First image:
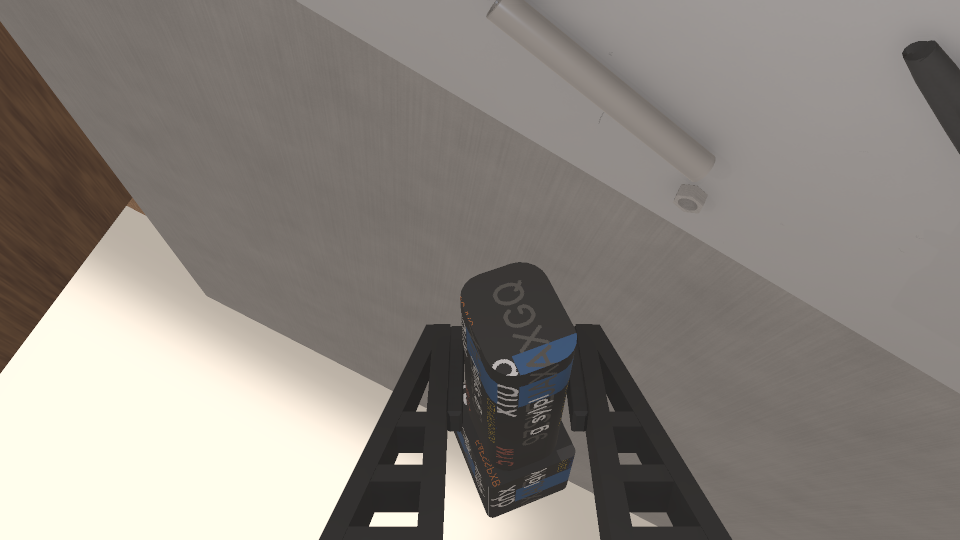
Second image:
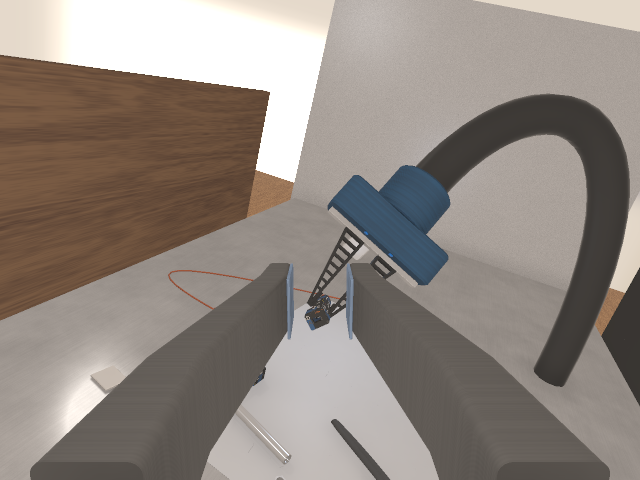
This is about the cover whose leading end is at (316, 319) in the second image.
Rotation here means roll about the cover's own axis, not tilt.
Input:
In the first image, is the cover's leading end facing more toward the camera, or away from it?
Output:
away
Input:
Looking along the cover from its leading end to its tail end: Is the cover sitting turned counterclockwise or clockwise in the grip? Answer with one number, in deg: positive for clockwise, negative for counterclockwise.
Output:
22
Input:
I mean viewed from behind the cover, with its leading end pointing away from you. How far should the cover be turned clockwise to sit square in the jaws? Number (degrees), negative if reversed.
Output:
22
